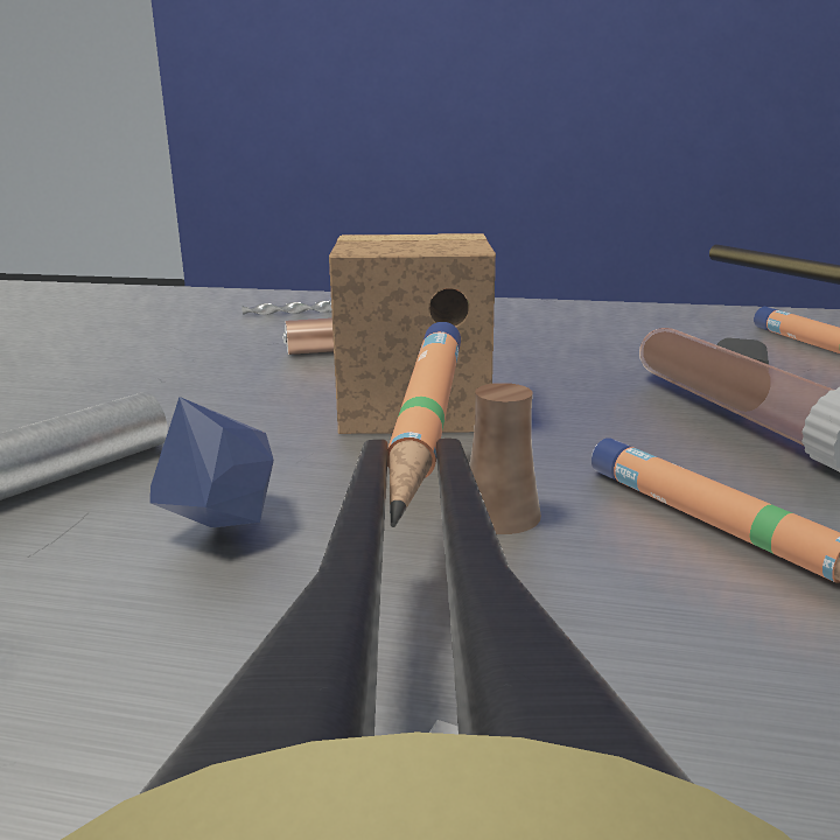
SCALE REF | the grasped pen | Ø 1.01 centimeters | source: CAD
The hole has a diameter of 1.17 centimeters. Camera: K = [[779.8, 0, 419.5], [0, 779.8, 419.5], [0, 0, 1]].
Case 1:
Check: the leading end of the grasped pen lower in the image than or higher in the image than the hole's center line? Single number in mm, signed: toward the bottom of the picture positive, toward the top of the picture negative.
4.3
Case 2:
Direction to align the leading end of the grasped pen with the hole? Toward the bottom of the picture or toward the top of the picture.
Up
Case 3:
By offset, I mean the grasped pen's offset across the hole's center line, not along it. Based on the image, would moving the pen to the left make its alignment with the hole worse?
Yes
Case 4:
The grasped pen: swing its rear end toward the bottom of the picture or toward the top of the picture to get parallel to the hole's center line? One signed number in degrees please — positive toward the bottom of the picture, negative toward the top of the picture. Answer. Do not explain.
-5
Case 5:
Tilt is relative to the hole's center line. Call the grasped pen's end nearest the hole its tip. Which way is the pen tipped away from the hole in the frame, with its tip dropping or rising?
rising
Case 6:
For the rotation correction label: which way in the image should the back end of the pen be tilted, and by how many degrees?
Right, 8°
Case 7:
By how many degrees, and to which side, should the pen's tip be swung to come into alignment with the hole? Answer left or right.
8 degrees, left
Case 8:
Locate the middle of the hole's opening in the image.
(449, 308)
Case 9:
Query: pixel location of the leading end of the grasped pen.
(443, 337)
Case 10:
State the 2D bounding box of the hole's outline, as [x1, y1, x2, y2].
[429, 289, 468, 327]
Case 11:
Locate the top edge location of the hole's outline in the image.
(449, 288)
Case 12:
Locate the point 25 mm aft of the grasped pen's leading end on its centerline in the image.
(433, 372)
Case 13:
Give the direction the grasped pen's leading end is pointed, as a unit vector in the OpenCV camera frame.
[0.12, -0.44, 0.89]
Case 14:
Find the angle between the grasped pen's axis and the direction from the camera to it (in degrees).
21 degrees
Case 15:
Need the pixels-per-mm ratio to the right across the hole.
3.4
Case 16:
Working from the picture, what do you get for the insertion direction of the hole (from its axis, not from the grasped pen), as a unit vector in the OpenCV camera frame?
[-0.02, -0.36, 0.93]
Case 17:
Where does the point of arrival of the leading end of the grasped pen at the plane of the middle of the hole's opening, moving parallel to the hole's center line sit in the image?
(440, 322)
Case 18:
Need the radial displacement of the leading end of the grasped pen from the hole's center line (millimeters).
4.9 mm
